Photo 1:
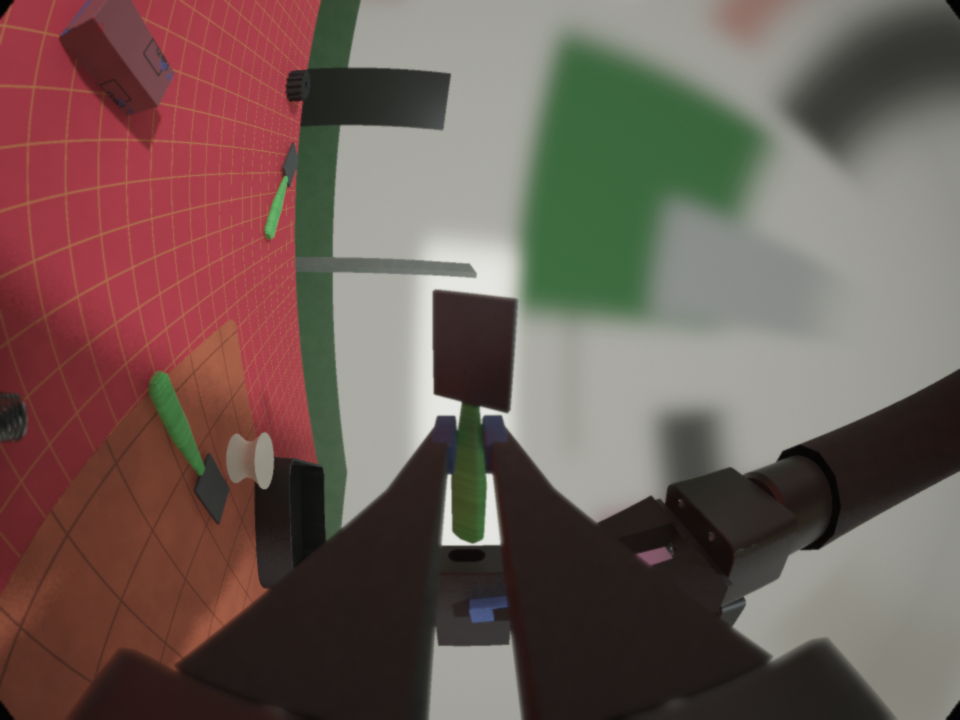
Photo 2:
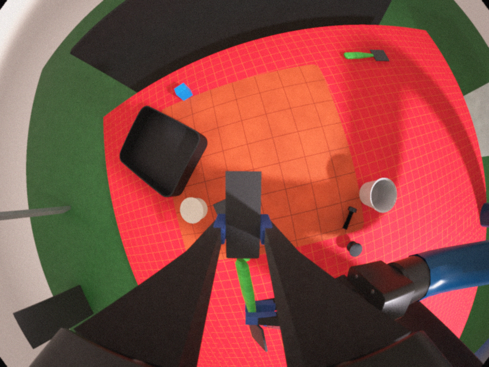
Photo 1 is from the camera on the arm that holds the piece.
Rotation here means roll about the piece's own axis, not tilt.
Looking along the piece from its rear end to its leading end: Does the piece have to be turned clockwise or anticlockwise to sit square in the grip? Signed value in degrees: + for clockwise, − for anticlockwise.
-27

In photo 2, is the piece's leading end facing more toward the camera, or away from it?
toward

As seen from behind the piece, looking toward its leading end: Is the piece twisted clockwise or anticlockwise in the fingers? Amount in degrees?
27 degrees clockwise

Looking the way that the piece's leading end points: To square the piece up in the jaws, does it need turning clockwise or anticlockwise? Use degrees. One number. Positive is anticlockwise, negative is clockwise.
+27
